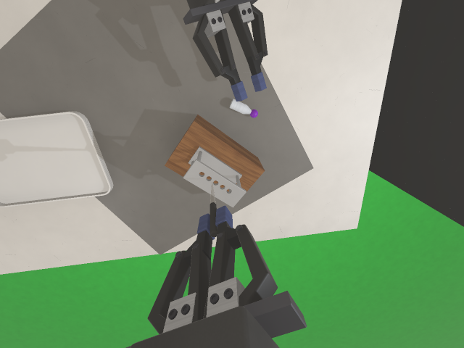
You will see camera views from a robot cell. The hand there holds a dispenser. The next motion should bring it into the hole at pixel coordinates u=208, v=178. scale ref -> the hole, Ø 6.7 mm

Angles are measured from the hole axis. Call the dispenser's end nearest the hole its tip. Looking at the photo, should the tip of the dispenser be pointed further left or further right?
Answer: It should be pointed further right.
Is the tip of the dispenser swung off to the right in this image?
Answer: No.
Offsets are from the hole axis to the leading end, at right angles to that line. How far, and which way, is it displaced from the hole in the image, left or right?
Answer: 4 mm right
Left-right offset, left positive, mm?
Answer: -4 mm
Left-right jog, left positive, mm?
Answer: 4 mm
